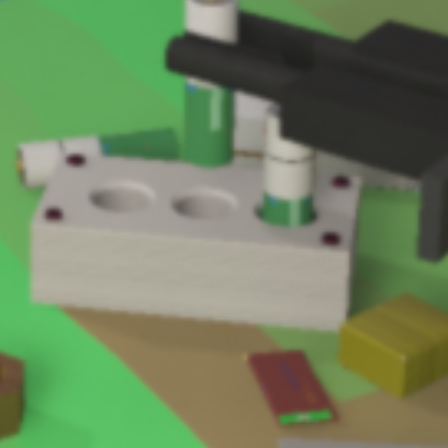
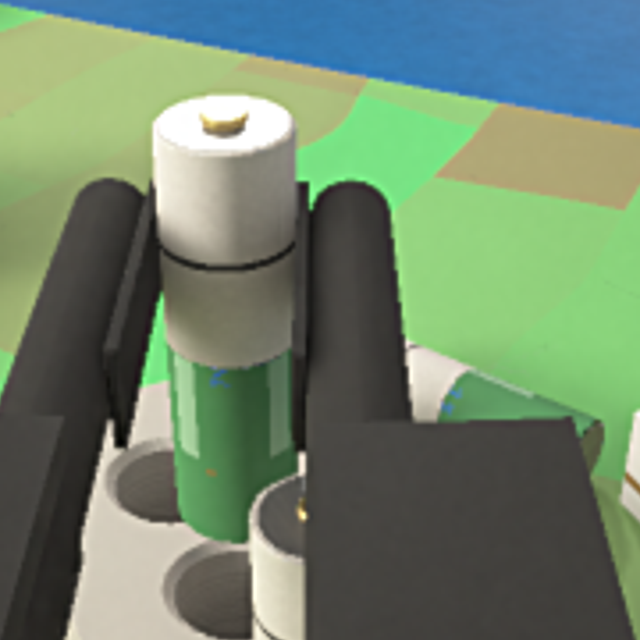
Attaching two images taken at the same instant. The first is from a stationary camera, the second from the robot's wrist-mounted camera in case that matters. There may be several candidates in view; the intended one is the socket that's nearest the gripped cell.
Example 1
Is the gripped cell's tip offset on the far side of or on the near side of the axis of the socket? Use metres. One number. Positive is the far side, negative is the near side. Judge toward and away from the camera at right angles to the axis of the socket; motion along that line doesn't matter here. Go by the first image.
0.0001
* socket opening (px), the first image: (204, 203)
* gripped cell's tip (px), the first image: (208, 157)
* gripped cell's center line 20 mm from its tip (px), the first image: (210, 94)
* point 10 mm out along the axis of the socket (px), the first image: (205, 172)
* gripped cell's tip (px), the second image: (239, 505)
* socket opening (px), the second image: (239, 587)
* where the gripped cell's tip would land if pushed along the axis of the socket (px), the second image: (243, 591)
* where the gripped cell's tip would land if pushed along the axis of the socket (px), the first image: (207, 203)
